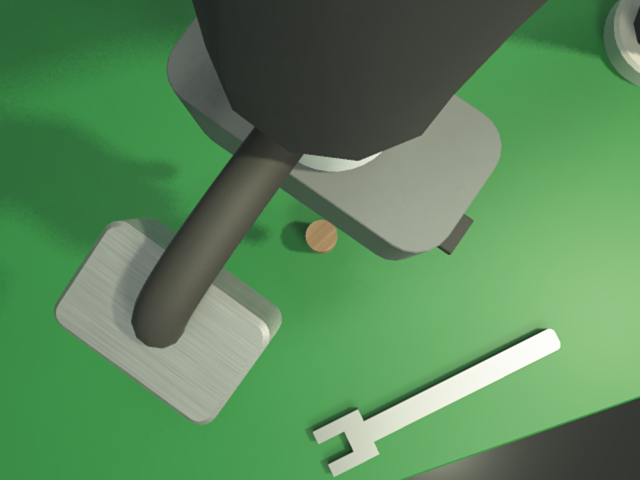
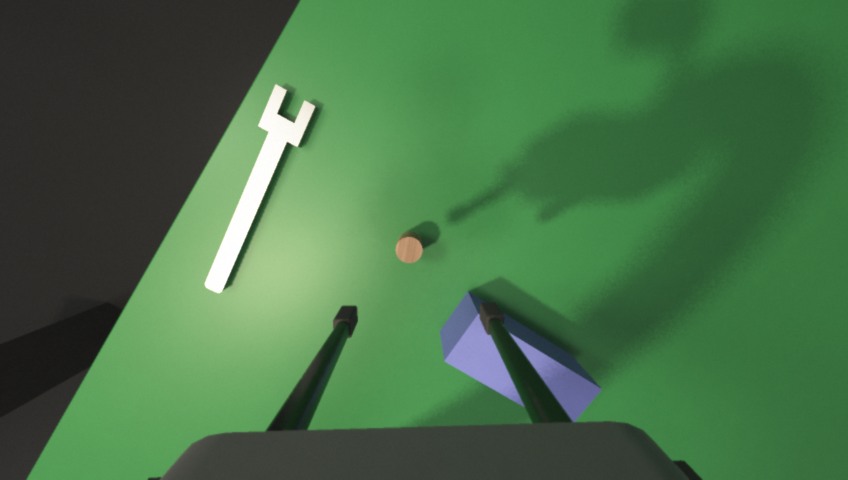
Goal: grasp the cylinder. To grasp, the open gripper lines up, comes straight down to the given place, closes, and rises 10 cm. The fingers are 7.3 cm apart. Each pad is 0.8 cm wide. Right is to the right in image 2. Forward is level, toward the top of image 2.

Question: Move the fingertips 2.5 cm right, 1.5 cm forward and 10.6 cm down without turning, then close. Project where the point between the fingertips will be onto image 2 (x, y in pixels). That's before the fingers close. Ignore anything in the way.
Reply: [444, 248]

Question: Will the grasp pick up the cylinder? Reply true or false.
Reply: false
